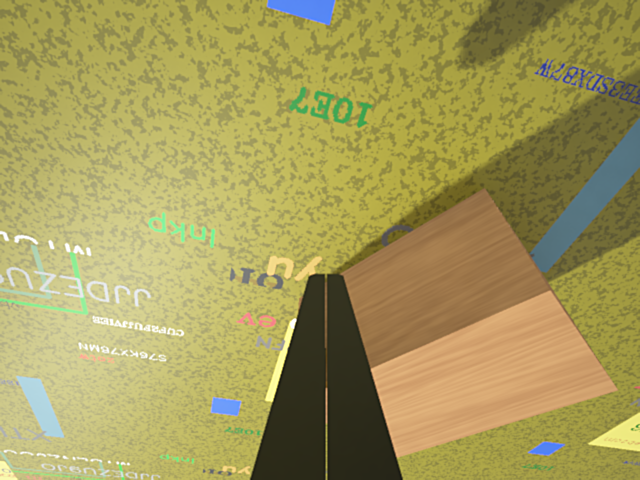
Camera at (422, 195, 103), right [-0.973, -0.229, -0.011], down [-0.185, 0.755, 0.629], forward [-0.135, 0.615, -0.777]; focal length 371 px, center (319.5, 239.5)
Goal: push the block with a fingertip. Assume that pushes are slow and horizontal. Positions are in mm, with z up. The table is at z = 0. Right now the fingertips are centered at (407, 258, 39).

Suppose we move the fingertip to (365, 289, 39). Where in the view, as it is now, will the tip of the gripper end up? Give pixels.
(432, 373)

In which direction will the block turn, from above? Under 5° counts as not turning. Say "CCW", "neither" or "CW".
neither
